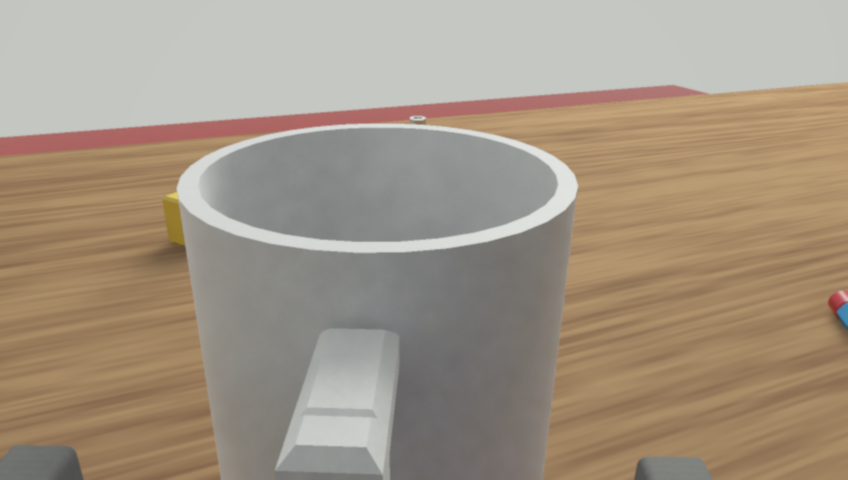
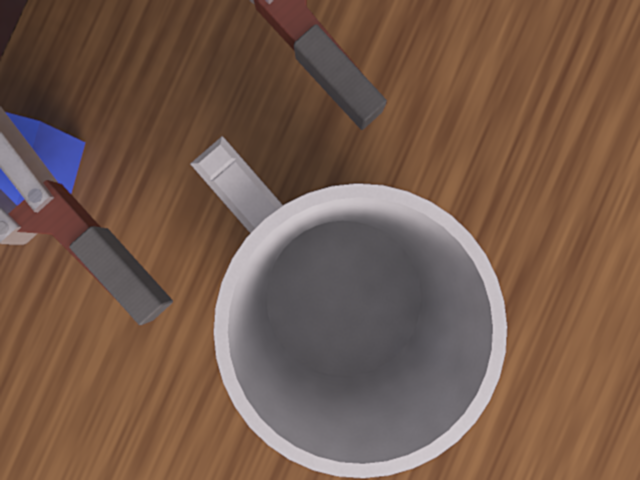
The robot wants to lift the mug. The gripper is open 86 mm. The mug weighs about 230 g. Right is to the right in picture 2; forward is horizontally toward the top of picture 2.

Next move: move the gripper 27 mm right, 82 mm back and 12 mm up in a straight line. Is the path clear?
No.
